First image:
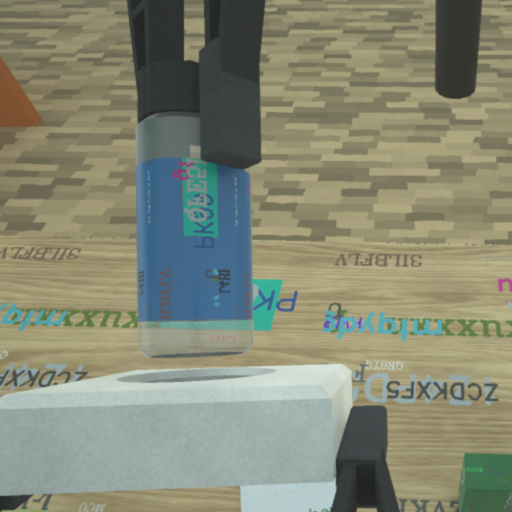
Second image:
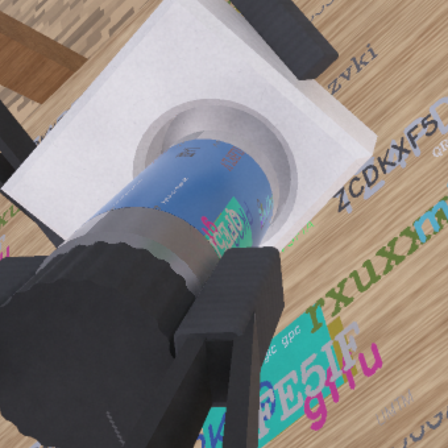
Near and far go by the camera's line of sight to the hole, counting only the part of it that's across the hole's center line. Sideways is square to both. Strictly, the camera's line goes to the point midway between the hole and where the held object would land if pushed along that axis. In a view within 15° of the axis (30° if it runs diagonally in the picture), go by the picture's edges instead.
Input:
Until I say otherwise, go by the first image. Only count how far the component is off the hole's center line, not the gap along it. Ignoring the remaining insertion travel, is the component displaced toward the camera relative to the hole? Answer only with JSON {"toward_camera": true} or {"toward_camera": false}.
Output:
{"toward_camera": false}
